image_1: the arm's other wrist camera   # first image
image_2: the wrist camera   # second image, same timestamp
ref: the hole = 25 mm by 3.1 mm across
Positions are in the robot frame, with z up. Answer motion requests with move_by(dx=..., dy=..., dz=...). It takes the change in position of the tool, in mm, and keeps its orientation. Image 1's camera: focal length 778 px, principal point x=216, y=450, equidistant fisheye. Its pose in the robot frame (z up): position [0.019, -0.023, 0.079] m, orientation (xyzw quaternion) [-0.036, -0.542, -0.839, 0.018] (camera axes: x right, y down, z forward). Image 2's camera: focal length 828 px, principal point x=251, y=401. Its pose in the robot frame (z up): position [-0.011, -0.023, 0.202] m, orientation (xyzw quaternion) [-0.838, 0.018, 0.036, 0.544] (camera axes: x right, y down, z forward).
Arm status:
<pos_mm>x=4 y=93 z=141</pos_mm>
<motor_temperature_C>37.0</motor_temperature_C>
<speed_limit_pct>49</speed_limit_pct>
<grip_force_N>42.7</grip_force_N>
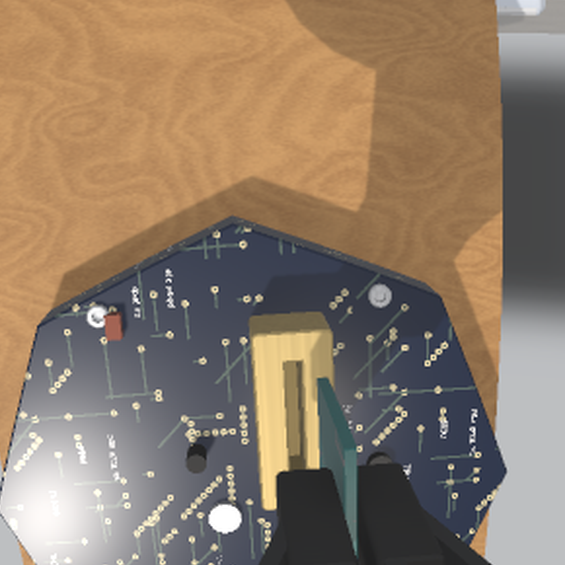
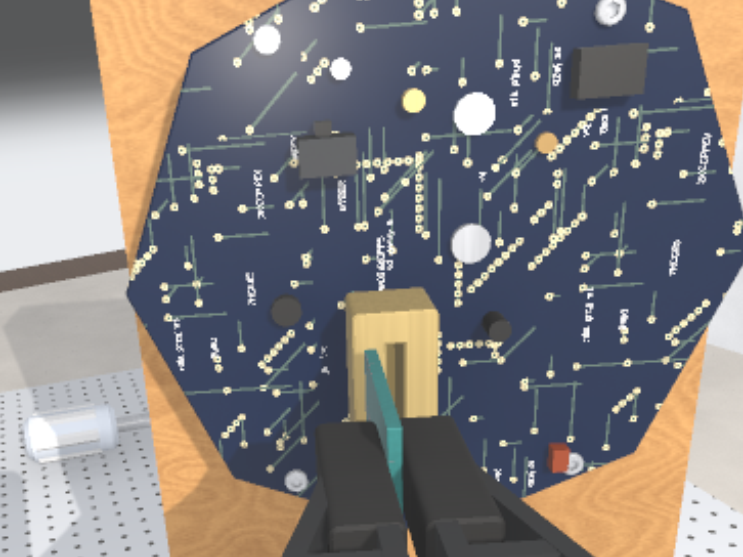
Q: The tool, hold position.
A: move_by(dx=0, dy=0, dz=0)
